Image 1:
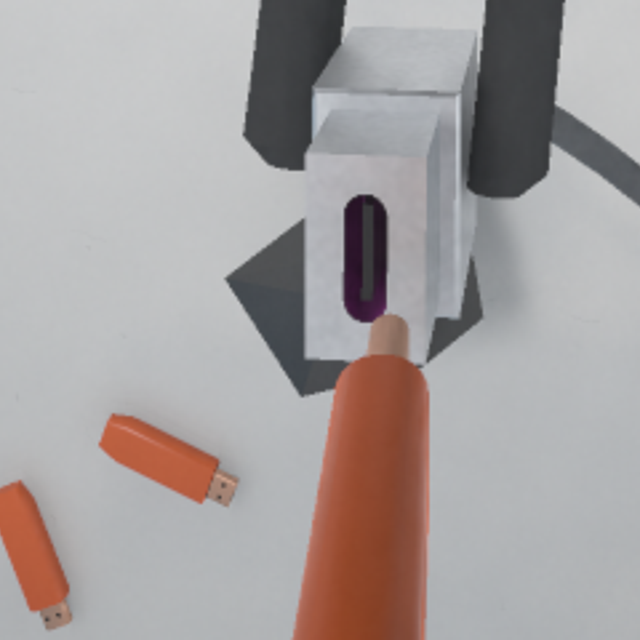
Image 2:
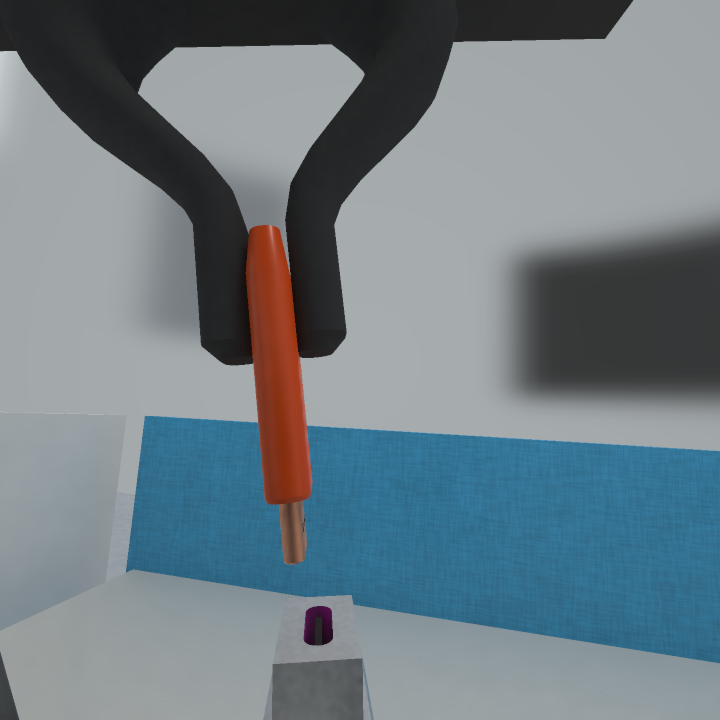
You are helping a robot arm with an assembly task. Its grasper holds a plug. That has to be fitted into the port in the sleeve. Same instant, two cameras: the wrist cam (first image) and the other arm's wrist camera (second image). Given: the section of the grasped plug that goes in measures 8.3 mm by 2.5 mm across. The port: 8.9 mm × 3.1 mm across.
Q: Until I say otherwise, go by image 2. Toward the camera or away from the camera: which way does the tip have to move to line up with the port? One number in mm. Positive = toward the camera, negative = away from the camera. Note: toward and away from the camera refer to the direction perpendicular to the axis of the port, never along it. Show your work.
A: Image 2: tip at (296, 553), port at (318, 623)
Image 1: tip at (389, 377), port at (365, 258)
Let g be the gap along the axis, d the offset away from image 2's camera, and s the offset to the right in image 2
s ≈ -2.6 mm
In image 2 it looks 7.4 mm out along the axis: 0.91 g + 0.42 d + 0.01 s = 7.4
In image 1 it looks 5.6 mm out along the axis: 0.49 g + 0.81 d + 0.32 s = 5.6
Solving: g = 6.2 mm, d = 4.2 mm
So: 4.2

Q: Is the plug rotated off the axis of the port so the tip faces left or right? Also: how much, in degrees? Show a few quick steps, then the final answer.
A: Tip at (296, 553)
30 mm back along its center line: (274, 314)
If it were straight, that would be at (298, 313)
The difference has a component of 23.9 px left
At about 7.72 px/mm, that's 23.9 / 7.72 = 3.1 mm
Its tail end leans asin(3.1 / 30) = 6° that way, so its tip points right
So: right, 6 degrees

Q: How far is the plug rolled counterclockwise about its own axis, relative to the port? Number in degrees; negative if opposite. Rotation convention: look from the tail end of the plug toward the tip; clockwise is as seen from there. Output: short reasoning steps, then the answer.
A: Across its tip, its midline runs from (285, 555) to (306, 551)
Matched to the port, that would run from (285, 555) to (306, 551)
So it's rolled about 0°
So: 0
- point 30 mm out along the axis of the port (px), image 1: (230, 632)
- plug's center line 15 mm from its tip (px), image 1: (371, 571)
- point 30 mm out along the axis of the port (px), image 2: (318, 355)
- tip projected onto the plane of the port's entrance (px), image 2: (295, 608)
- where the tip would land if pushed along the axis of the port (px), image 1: (404, 320)
